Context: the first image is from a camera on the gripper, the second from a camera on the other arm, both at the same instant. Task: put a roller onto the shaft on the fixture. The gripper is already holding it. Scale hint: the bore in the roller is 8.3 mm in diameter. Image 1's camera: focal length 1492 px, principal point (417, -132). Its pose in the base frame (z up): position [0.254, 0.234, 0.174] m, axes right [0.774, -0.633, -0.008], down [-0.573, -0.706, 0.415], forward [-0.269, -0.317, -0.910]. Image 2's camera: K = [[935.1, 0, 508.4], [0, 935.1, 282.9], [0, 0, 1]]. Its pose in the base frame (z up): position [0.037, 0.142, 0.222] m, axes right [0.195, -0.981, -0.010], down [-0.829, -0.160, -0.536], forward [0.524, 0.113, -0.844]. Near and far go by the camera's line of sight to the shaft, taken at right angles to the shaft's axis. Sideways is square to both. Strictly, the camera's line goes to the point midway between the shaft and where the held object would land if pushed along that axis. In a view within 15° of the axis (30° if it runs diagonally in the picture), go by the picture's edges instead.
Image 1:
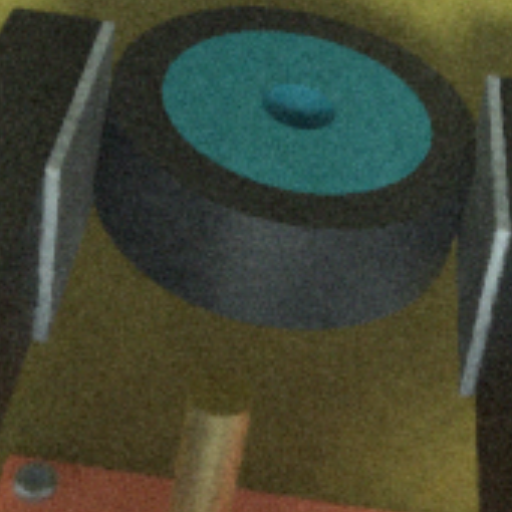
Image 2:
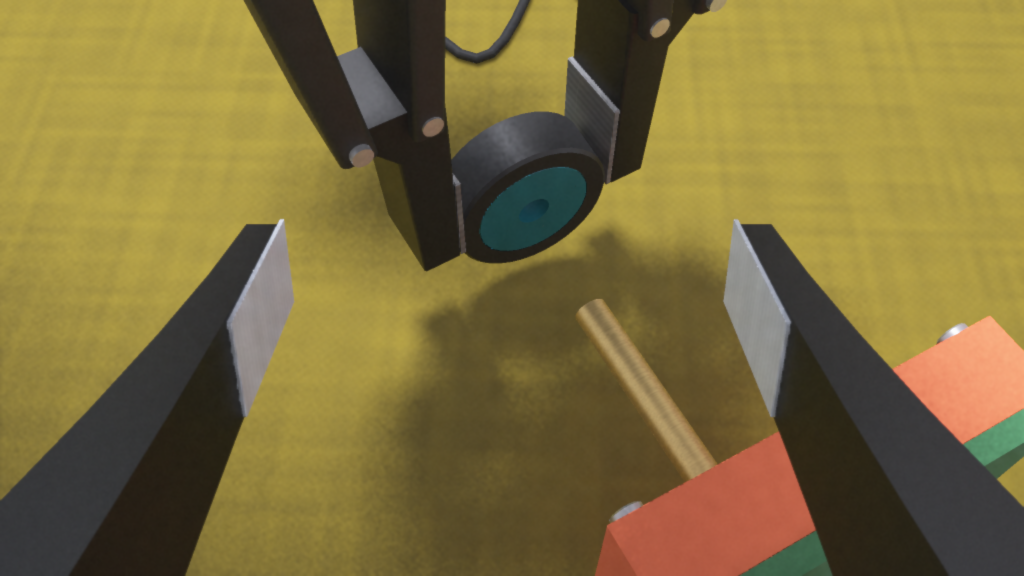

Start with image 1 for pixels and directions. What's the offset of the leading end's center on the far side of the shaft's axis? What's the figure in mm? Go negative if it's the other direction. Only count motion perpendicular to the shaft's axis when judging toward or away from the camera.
-1.6
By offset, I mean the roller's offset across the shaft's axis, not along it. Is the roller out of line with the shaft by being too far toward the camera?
Yes
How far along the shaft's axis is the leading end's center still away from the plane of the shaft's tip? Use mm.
30.2 mm
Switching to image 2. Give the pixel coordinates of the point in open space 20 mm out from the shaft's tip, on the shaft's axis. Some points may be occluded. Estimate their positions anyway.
(547, 247)
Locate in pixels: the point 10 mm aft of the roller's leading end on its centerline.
(516, 182)
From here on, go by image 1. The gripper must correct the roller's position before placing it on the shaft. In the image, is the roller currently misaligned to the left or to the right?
To the right
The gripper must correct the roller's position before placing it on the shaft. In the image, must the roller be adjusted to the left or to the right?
To the left
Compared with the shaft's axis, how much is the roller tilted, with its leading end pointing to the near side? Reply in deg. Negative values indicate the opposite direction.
0
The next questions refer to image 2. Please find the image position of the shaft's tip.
(589, 309)
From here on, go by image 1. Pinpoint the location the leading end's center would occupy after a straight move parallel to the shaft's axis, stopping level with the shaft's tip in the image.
(235, 405)
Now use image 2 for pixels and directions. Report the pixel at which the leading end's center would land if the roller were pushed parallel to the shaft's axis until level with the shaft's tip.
(597, 302)
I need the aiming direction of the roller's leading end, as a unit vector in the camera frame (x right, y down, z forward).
[0.44, 0.76, -0.49]
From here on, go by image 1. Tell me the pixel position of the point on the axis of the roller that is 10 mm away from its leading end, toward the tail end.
(292, 133)
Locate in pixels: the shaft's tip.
(221, 393)
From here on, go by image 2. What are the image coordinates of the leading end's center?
(534, 210)
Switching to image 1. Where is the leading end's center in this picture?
(274, 205)
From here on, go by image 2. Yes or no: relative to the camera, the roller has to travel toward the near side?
No
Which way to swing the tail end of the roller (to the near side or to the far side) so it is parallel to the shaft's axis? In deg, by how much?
near side, 1°
